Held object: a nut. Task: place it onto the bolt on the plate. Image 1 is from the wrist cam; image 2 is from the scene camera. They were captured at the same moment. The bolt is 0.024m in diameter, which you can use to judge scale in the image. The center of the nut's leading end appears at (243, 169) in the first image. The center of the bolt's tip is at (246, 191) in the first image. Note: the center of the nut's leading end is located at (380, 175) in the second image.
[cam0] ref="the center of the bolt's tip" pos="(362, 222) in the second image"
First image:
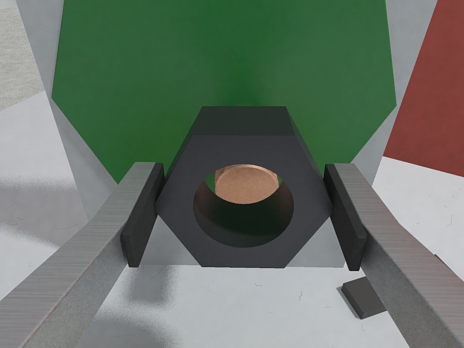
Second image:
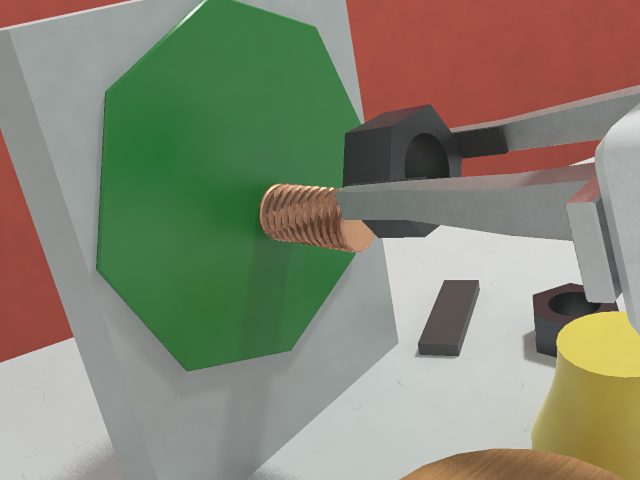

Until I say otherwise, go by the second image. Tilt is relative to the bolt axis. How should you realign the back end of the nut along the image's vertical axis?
Tilt it down

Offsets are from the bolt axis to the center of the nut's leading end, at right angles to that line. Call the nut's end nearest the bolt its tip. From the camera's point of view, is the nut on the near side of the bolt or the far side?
The near side.

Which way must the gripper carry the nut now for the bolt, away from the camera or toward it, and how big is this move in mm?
Away from the camera, 10.7 mm.

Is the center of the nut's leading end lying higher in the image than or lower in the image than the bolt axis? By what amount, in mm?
Higher, 17.6 mm

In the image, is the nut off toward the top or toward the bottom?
Top

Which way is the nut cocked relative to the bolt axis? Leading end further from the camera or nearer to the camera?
Further
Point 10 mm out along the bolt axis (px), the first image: (247, 210)
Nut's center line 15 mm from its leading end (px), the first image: (243, 196)
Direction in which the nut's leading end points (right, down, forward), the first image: [0.03, -0.48, 0.87]
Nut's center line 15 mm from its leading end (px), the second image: (414, 171)
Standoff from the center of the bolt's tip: 13.7 mm
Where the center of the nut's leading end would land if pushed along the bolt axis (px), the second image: (349, 172)
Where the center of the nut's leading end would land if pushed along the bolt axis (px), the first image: (242, 143)
